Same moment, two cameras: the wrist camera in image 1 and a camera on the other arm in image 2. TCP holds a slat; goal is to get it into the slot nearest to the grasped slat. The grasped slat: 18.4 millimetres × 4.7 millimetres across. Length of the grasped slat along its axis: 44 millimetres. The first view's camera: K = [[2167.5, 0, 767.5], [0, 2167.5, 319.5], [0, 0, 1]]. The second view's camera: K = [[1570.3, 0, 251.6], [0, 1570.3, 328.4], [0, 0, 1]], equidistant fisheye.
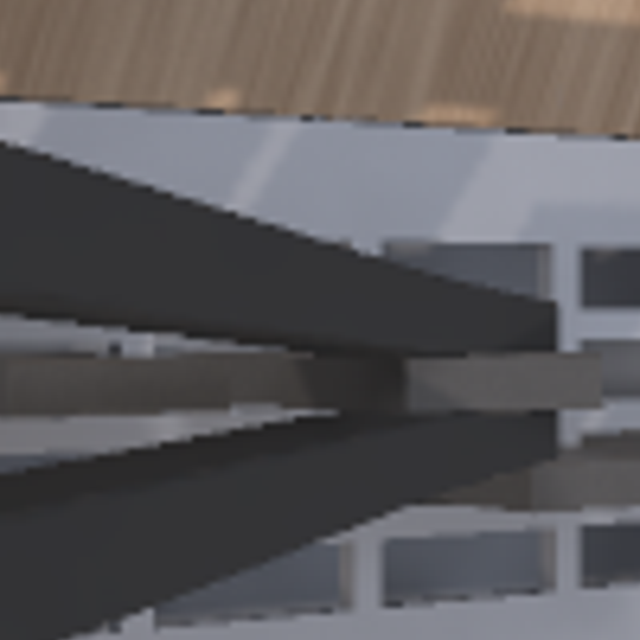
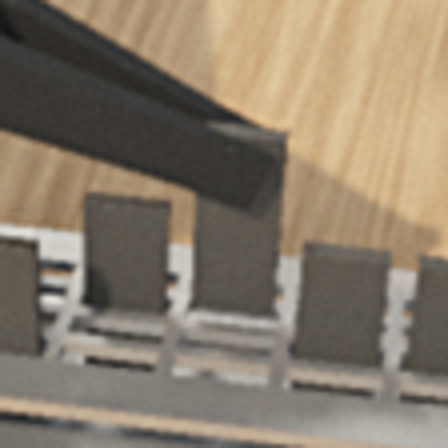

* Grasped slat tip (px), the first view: (267, 375)
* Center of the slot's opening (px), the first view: (256, 376)
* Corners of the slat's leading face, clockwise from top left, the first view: (175, 352), (353, 350), (354, 397), (175, 402)
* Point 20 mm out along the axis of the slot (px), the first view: (354, 380)
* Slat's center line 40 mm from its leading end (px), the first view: (483, 382)
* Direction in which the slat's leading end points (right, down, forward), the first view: [-0.62, 0.01, 0.78]
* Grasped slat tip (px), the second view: (233, 306)
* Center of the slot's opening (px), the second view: (232, 314)
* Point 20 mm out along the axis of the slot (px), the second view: (236, 238)
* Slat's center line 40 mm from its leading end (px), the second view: (242, 147)
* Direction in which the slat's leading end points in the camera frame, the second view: [-0.05, 0.81, 0.59]
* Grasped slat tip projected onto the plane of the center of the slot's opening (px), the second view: (232, 314)
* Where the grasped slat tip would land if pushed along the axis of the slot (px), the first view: (257, 375)
